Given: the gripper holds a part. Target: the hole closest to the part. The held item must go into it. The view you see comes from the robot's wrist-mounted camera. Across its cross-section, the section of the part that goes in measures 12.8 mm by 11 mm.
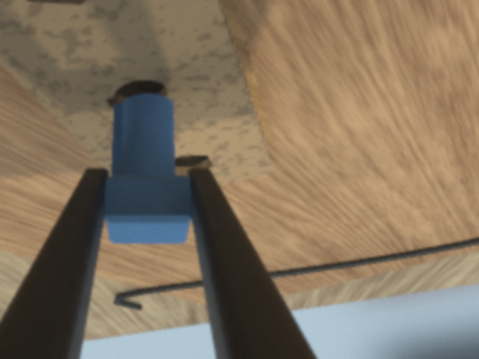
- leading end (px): (148, 106)
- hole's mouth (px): (140, 95)
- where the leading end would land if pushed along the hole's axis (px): (146, 93)
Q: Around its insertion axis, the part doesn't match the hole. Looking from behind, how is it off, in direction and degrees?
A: Clockwise by 18°
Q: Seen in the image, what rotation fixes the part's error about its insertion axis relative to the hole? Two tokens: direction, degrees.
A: anticlockwise 18
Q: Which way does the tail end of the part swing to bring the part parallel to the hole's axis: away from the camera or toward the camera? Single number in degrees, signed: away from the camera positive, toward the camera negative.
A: -1
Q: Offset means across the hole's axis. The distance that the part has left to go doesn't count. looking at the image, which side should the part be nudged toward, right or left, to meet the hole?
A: left
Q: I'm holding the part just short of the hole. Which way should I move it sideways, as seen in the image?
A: Left.
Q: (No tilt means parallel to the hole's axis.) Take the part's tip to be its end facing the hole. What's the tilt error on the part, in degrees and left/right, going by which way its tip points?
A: 6° right
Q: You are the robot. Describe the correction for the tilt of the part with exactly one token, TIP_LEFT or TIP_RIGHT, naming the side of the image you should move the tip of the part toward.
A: TIP_LEFT
